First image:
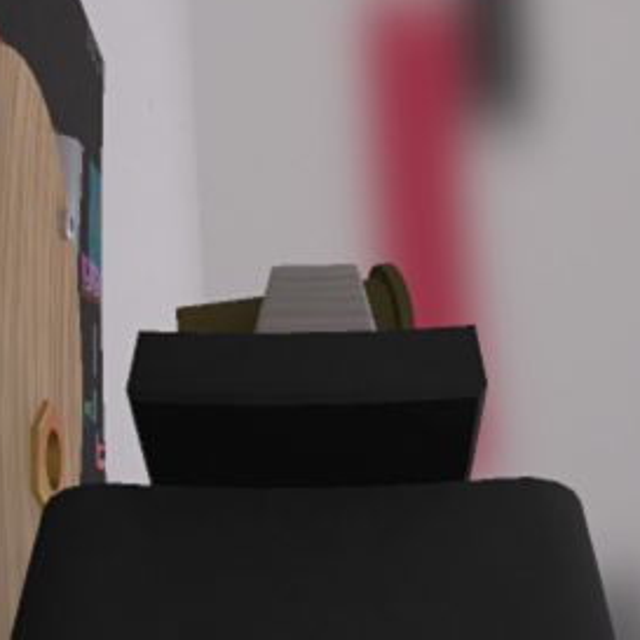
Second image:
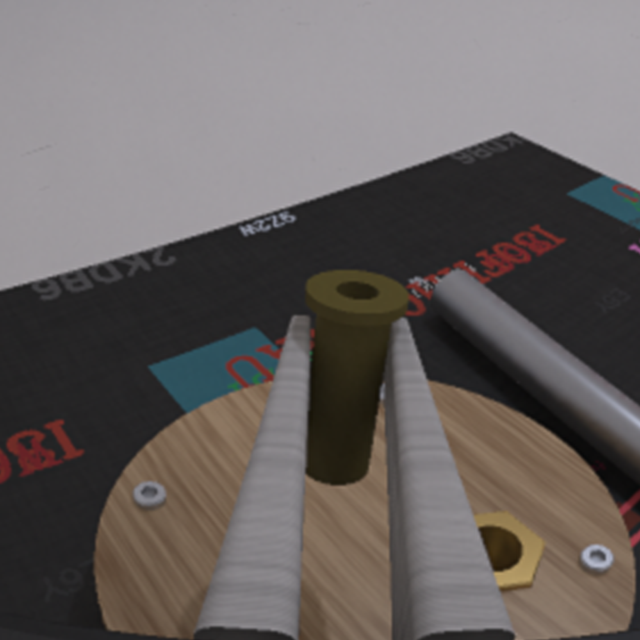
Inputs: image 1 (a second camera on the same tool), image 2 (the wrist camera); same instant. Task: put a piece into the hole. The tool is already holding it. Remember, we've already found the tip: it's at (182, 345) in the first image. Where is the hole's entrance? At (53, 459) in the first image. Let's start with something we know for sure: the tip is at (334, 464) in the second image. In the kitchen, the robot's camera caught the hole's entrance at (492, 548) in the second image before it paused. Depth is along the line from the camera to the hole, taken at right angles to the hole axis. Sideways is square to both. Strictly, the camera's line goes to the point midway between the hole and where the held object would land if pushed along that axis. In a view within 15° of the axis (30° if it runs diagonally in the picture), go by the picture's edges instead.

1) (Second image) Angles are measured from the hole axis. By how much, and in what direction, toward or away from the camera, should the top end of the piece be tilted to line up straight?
11° toward the camera
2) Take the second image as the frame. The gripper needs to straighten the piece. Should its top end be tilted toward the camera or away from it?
toward
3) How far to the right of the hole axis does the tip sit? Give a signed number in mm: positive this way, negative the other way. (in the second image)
-30
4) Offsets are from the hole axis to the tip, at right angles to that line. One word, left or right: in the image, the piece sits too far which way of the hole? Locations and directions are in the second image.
left
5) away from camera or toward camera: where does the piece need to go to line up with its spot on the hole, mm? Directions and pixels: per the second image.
away from camera, 7 mm
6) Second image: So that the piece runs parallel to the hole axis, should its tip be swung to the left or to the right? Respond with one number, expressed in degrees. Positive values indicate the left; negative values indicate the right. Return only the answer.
0
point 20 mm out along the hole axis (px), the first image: (171, 461)
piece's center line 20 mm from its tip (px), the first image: (317, 325)
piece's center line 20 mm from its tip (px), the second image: (348, 362)
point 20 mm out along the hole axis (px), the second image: (513, 480)
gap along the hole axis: 25 mm
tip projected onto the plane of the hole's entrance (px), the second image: (325, 551)
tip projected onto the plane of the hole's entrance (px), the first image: (14, 344)
